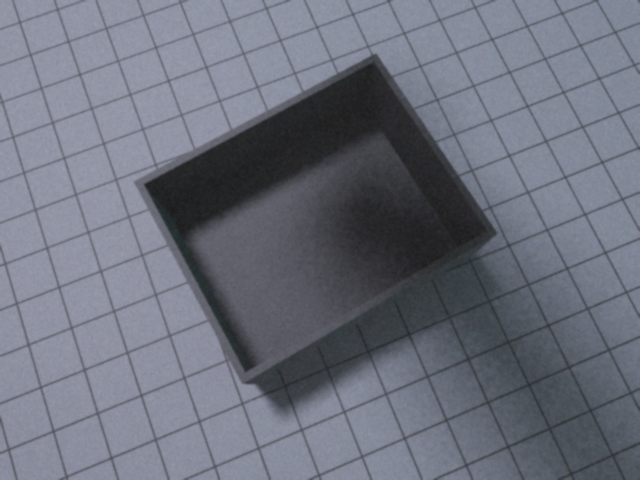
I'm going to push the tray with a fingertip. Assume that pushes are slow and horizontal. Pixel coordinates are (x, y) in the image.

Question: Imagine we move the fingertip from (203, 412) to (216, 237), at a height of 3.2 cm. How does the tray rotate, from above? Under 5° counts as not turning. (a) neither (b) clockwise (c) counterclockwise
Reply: b
